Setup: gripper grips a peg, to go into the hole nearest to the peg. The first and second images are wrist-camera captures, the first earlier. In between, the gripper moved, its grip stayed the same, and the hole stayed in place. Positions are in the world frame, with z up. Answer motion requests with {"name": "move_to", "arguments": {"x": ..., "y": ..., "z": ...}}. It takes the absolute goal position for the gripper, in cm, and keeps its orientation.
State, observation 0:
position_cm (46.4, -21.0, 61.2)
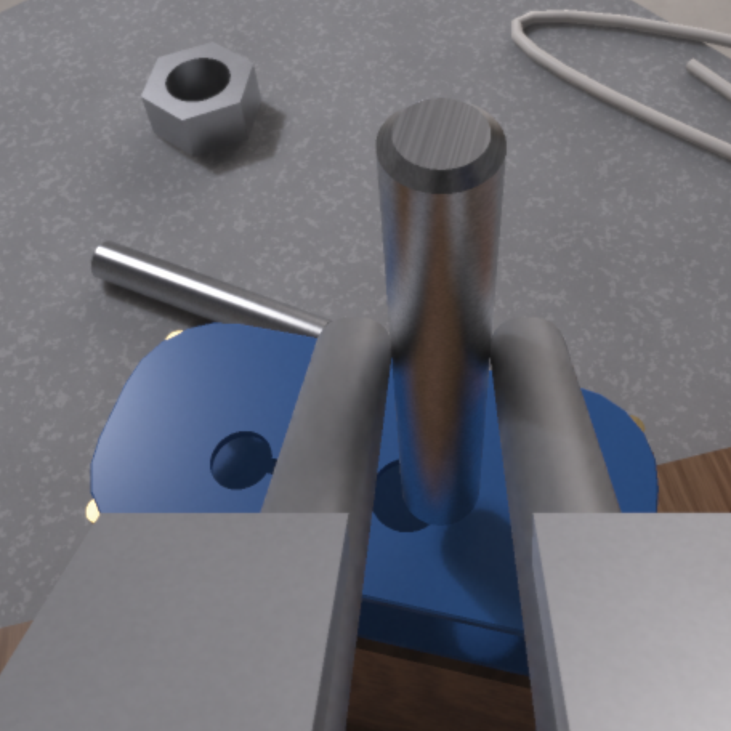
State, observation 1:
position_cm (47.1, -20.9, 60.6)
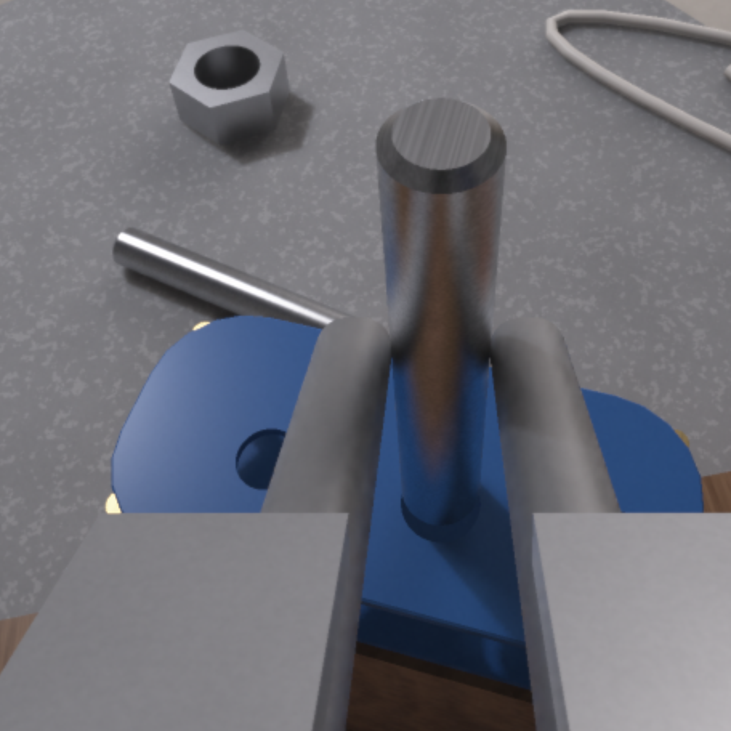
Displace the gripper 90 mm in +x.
{"name": "move_to", "arguments": {"x": 56.1, "y": -20.9, "z": 60.6}}
